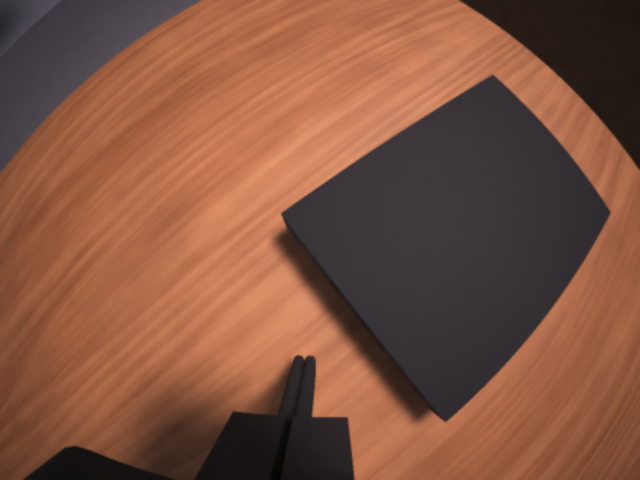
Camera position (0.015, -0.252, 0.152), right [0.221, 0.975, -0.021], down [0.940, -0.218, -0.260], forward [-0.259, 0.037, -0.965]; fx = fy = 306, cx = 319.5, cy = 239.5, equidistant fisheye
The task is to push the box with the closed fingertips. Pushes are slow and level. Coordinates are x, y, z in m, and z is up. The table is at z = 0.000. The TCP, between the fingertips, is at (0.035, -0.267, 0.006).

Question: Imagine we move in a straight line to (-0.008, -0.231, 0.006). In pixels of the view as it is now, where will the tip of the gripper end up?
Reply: (358, 265)

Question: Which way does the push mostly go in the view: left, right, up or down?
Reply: up

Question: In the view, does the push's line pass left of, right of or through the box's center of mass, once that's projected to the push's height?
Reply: Left of it

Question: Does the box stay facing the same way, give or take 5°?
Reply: No

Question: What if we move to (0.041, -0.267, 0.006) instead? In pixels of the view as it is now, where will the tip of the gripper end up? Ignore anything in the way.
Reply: (307, 381)

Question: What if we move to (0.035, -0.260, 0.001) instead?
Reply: (319, 363)
